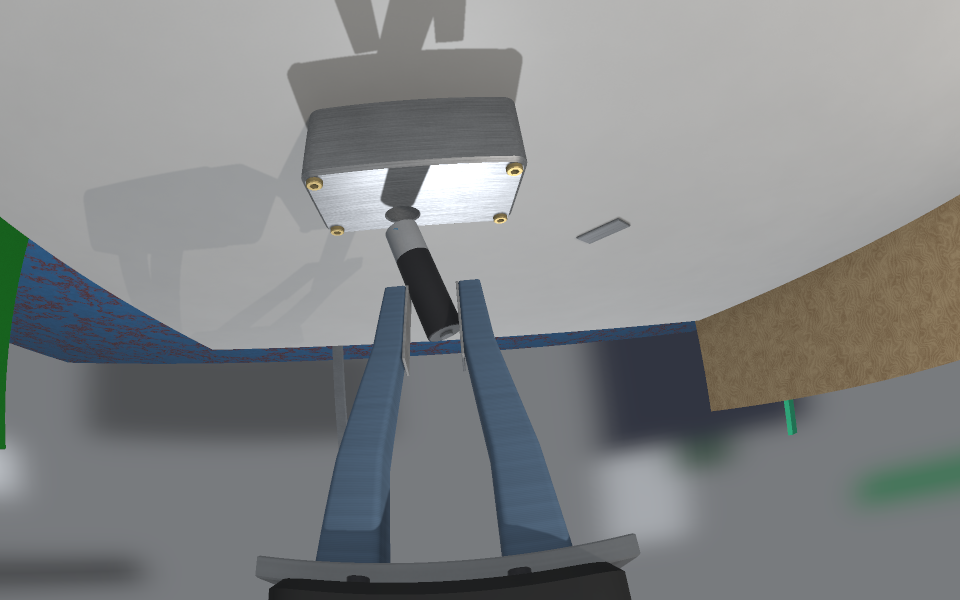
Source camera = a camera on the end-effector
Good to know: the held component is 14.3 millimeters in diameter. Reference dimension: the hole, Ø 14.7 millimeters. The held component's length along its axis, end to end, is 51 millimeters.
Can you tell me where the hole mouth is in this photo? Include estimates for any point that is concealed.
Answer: (402, 214)

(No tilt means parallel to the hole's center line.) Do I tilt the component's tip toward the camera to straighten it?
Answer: Yes.

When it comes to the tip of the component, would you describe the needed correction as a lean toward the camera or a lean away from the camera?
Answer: Toward

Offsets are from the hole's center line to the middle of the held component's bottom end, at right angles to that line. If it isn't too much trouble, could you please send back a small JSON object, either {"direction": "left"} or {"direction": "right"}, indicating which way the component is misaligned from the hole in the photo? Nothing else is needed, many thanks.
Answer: {"direction": "left"}

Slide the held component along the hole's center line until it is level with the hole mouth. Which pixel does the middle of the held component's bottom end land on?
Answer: (400, 210)

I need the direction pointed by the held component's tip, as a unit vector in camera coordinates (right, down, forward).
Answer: [-0.41, -0.84, 0.34]

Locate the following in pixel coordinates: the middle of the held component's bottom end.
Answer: (401, 229)

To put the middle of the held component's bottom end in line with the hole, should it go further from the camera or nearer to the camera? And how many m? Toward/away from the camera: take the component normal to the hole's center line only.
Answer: further, 0.0044 m

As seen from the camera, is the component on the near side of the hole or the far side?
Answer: near

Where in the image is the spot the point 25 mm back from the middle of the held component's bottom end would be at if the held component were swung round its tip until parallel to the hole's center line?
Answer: (403, 285)

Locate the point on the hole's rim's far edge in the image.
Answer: (402, 222)

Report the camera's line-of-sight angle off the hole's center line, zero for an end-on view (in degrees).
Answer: 61 deg

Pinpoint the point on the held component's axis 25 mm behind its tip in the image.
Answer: (421, 278)

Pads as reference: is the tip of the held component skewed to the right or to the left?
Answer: left

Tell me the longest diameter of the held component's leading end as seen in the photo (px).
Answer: 34 px

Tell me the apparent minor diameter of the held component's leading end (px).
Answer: 18 px

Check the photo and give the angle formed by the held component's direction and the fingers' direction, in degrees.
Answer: 31 deg
